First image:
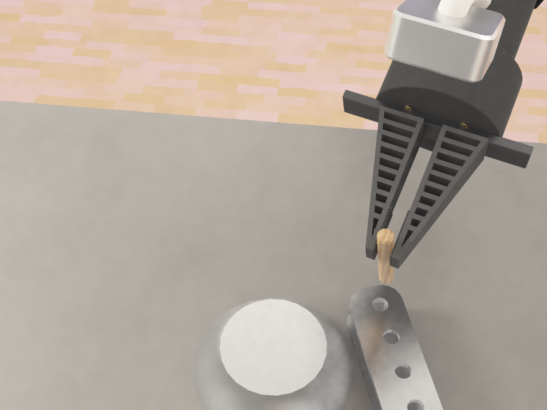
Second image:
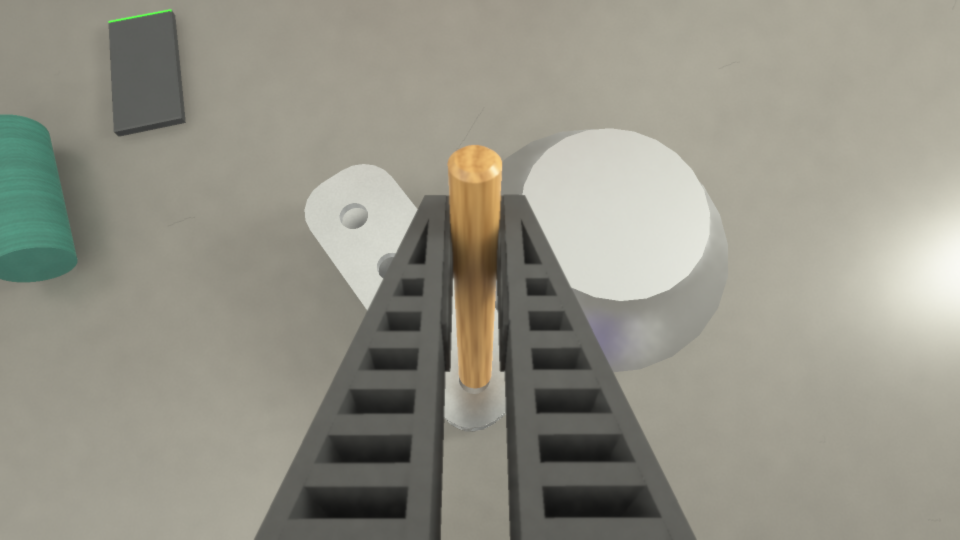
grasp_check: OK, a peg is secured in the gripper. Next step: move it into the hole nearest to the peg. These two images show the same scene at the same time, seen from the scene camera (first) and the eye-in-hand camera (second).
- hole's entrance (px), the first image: (380, 304)
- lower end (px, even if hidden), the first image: (386, 277)
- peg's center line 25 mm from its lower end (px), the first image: (385, 265)
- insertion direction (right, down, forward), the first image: [0.01, 0.62, 0.78]
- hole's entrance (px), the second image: (474, 377)
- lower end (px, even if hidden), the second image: (475, 375)
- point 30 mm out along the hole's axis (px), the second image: (474, 363)
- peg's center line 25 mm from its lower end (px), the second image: (475, 329)
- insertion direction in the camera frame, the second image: [0.00, 0.33, 0.94]
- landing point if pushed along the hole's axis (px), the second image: (475, 387)
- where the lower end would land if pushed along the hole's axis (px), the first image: (381, 300)
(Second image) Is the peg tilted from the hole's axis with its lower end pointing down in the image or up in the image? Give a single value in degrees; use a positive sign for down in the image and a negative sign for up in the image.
18
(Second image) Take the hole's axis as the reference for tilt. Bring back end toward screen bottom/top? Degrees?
Toward screen bottom, 18°
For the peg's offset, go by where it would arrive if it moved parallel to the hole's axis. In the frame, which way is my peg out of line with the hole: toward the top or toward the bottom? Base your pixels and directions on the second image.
bottom
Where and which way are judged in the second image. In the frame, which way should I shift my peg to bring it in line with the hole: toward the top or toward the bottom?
top
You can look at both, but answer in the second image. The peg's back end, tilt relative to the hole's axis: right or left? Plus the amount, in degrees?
0°
